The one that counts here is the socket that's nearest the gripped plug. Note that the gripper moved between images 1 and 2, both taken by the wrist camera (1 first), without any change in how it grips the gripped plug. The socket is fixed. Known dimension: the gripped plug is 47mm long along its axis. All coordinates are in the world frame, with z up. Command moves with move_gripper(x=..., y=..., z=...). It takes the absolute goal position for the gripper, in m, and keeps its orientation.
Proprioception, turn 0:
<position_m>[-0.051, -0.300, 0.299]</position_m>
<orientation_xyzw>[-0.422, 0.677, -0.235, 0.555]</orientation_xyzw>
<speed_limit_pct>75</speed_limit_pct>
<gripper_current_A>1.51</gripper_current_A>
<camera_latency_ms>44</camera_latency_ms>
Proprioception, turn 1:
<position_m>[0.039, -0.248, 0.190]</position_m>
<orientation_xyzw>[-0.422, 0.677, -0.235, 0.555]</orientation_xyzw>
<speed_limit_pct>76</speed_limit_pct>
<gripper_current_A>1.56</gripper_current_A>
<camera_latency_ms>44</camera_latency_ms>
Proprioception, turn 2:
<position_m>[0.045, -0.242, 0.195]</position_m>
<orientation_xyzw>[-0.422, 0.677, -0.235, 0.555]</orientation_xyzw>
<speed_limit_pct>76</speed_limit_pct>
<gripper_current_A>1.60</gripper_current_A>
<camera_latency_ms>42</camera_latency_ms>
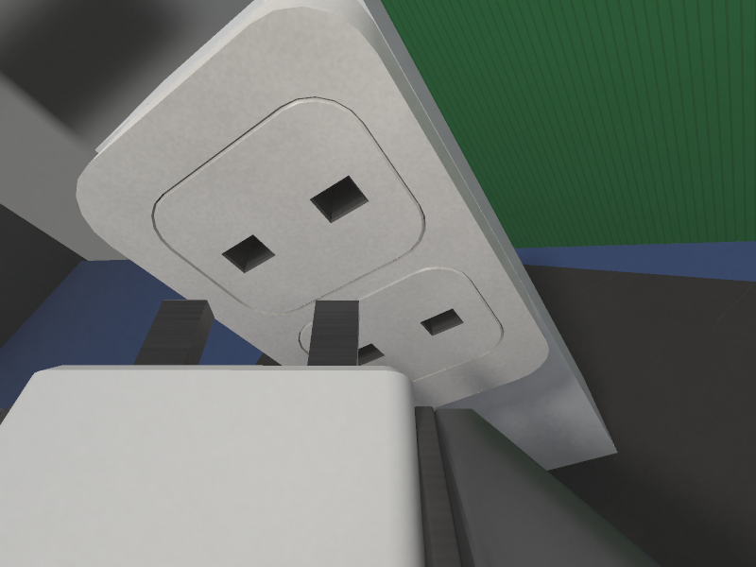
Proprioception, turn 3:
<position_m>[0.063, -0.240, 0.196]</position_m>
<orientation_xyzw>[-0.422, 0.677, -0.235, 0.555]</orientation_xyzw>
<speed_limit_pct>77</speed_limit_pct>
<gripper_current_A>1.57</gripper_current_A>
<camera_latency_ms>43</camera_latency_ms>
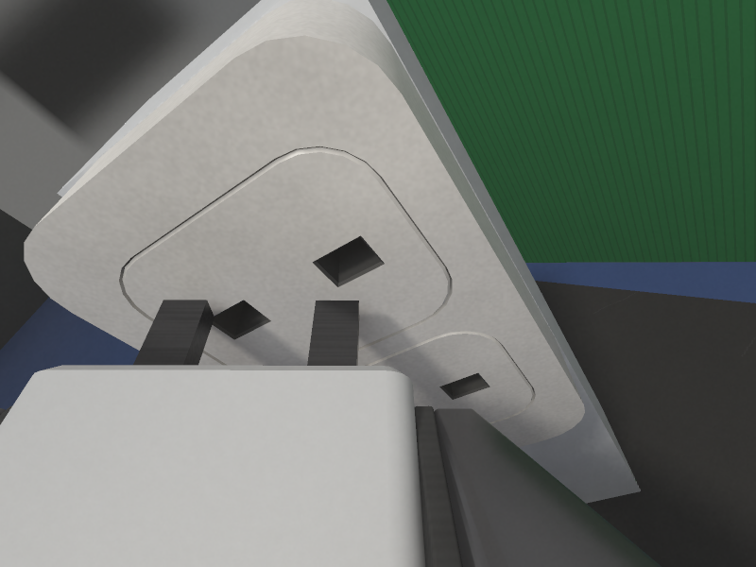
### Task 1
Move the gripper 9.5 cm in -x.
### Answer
move_gripper(x=-0.032, y=-0.240, z=0.196)
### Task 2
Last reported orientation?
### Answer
[-0.422, 0.677, -0.235, 0.555]
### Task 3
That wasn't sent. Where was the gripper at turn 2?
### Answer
[0.045, -0.242, 0.195]
